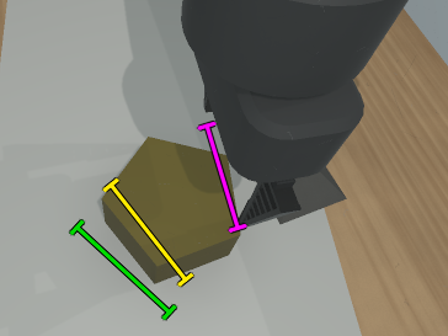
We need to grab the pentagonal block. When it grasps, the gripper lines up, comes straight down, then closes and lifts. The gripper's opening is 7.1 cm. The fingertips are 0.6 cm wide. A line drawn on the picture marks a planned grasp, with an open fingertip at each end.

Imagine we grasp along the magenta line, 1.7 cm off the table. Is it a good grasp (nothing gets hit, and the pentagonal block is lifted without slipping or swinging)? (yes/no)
no
